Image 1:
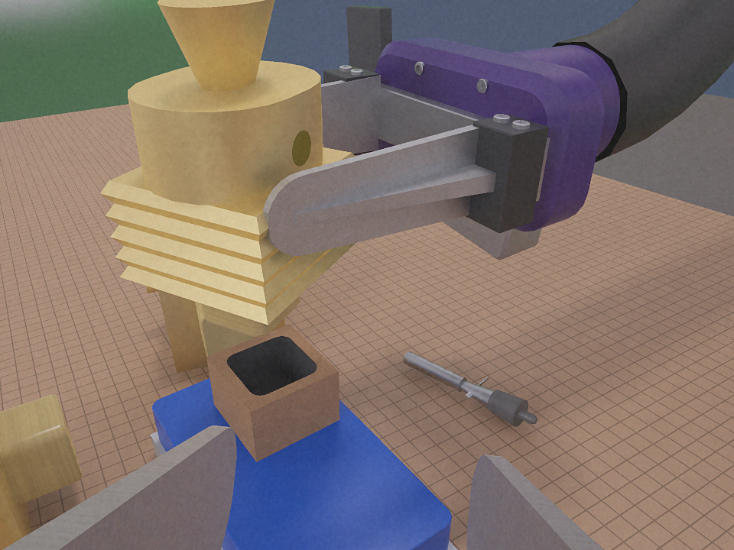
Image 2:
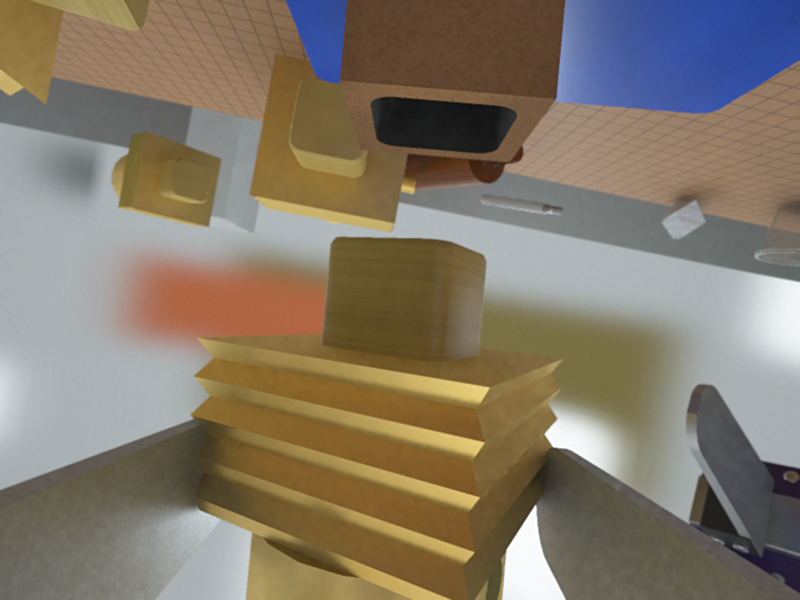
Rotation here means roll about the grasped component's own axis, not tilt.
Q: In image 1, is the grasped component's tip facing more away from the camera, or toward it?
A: away
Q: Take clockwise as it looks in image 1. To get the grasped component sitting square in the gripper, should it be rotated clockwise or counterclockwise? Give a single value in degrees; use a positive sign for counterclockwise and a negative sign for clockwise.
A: -27
